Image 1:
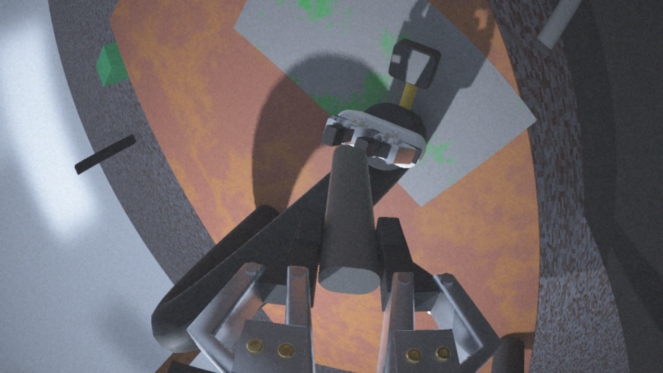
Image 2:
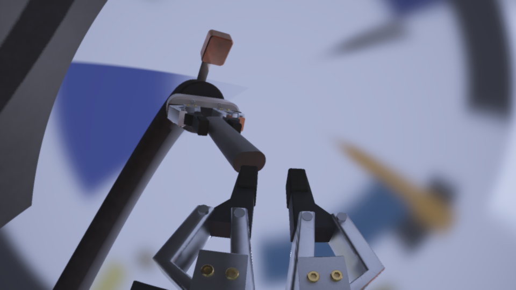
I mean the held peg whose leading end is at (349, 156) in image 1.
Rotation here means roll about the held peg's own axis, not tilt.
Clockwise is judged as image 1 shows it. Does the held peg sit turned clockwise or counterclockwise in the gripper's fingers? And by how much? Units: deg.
clockwise, 5.2 deg
